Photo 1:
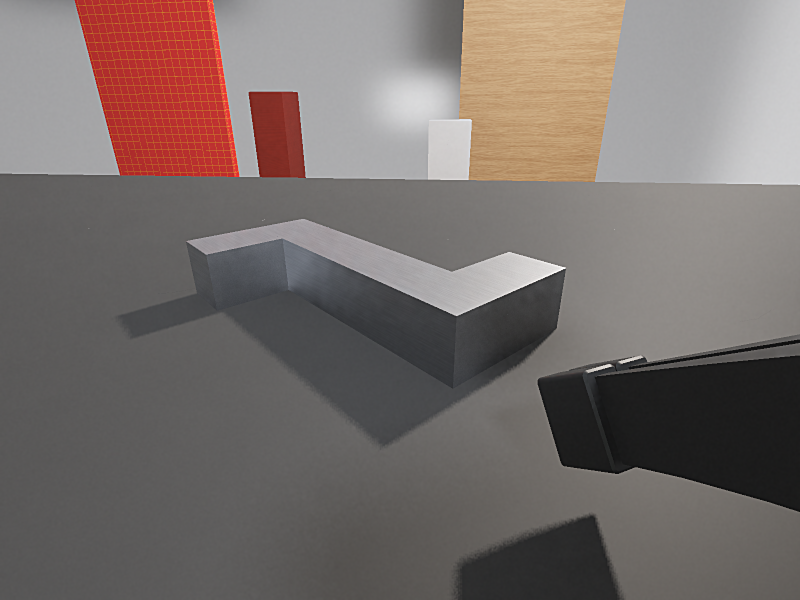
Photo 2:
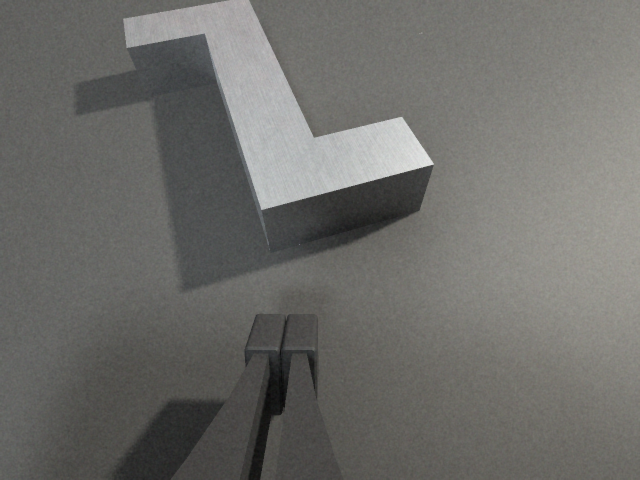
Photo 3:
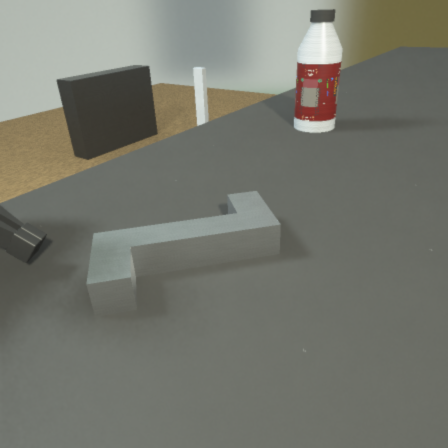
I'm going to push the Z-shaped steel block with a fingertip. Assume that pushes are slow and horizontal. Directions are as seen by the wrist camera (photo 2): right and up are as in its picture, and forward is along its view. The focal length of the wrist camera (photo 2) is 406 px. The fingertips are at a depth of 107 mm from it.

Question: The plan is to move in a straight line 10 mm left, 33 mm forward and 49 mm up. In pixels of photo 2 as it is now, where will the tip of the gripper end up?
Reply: [266, 178]

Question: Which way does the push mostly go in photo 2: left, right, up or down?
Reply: up

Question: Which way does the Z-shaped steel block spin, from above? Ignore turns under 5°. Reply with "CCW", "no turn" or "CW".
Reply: no turn

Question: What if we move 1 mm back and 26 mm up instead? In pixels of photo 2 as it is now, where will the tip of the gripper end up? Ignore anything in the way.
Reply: [287, 247]

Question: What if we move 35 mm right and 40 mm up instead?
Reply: [419, 193]
